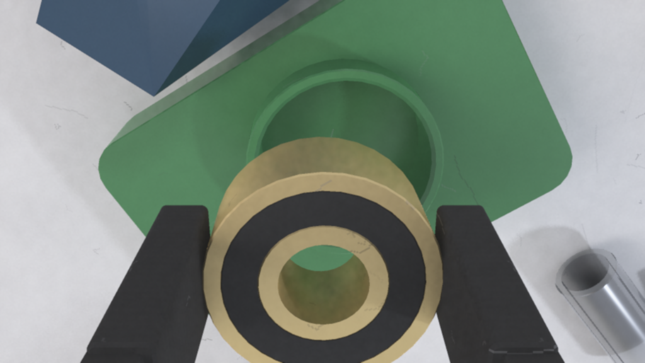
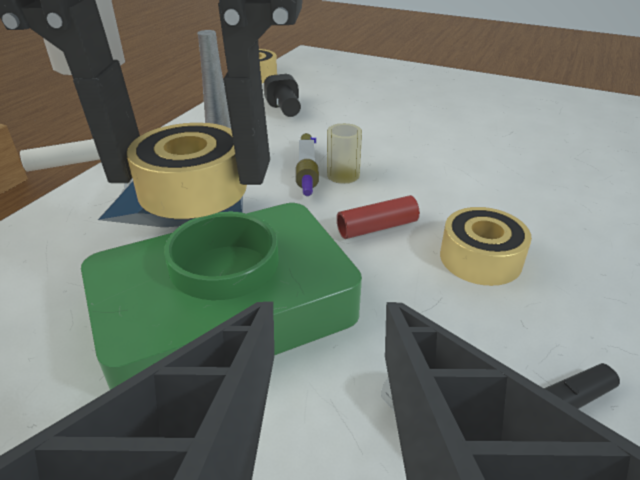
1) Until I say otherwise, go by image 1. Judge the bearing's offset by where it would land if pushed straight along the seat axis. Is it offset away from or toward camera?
Away
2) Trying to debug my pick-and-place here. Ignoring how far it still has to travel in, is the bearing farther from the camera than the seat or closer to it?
Farther
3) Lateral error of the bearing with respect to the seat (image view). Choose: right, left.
Left
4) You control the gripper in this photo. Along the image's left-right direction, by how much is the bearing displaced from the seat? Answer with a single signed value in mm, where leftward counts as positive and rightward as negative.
+7.8 mm
